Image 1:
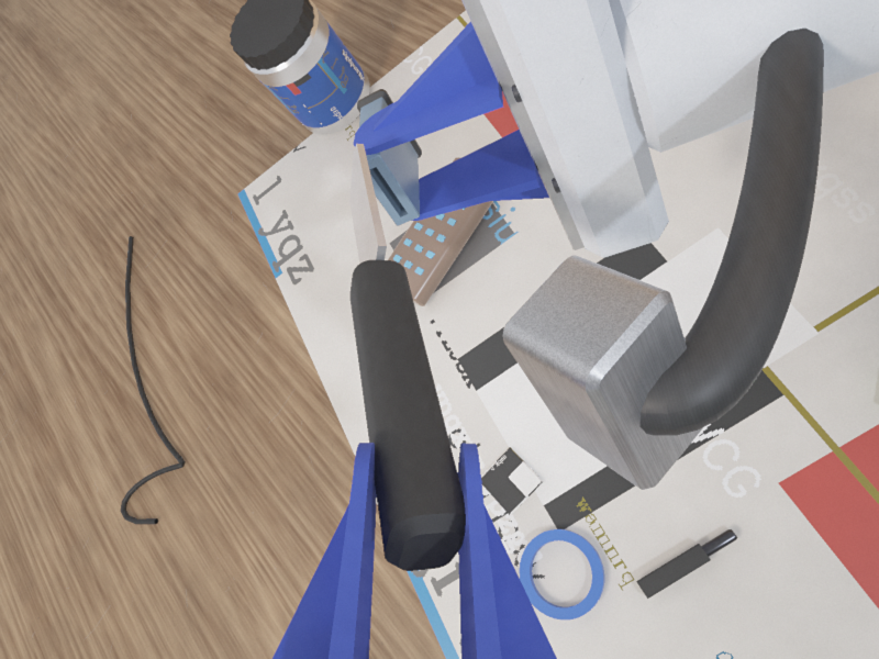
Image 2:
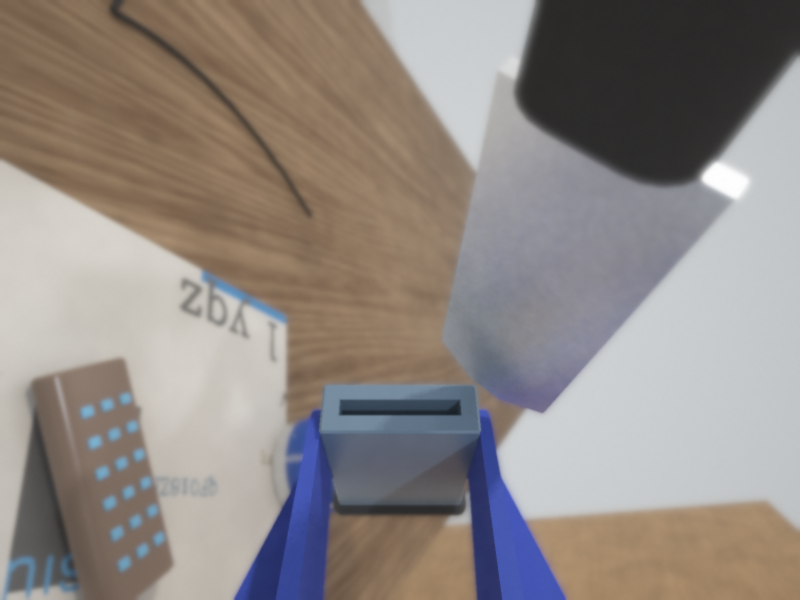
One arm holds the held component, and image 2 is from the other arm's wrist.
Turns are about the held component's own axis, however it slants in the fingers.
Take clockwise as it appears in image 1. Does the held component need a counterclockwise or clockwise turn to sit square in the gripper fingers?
counterclockwise
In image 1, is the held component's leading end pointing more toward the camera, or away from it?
away
